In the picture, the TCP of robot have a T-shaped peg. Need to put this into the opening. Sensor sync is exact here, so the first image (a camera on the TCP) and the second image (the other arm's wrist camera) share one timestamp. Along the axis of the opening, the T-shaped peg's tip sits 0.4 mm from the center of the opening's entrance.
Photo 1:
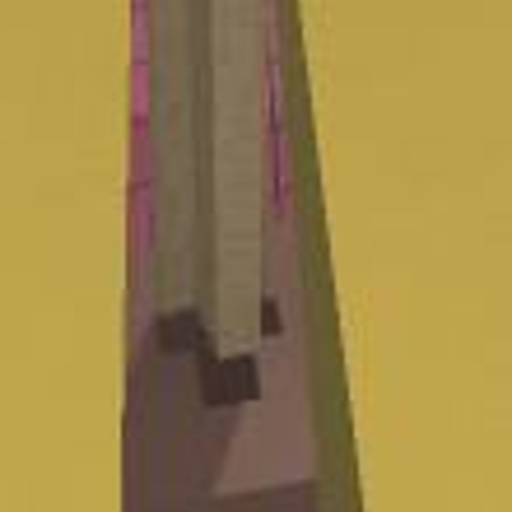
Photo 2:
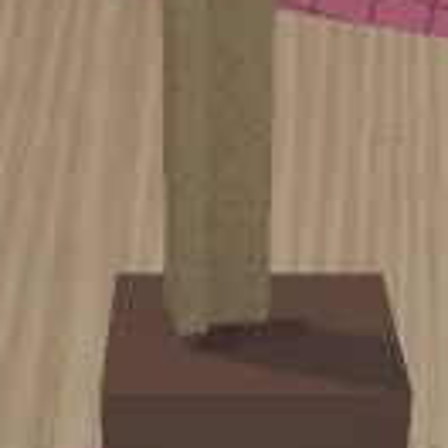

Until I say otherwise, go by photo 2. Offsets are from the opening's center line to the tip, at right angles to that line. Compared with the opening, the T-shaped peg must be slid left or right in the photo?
Right

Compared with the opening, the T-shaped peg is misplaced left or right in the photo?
Left

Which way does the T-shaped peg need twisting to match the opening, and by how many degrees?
Clockwise, 9°

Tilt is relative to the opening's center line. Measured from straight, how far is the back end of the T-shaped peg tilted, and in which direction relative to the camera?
6°, away from the camera

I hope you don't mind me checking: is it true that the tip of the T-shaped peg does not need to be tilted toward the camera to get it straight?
Yes
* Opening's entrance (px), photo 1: [224, 354]
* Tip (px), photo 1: [222, 320]
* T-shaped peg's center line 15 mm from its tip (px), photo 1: [219, 150]
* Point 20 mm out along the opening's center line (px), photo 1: [188, 126]
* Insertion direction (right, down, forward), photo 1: [0.12, 0.85, 0.52]
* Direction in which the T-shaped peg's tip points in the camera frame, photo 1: [0.02, 0.86, 0.51]
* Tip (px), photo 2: [218, 322]
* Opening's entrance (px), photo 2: [252, 328]
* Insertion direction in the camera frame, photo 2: [0.00, 0.85, 0.52]
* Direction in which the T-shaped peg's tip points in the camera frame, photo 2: [0.00, 0.90, 0.44]
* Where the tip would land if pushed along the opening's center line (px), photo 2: [218, 327]
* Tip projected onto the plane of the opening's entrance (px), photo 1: [223, 324]
